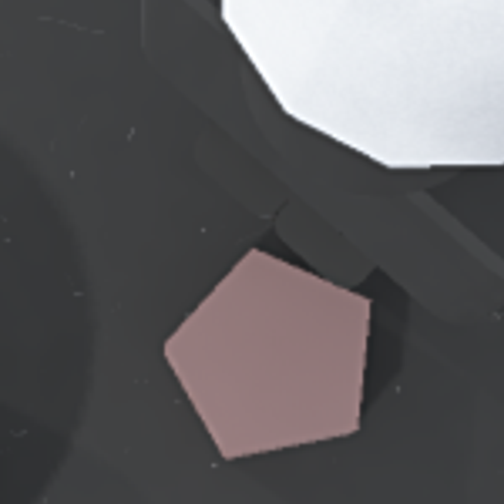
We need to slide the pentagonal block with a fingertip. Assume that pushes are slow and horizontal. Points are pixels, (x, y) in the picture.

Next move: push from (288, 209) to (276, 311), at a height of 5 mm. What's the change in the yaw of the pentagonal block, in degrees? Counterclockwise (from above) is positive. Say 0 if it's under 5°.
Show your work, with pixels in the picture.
In the picture, it goes mostly down.
The center of mass is at (271, 359).
The push's line passes through the center of mass.
Pushing down, through the center of mass, slides it with almost no turn.
Answer: 0
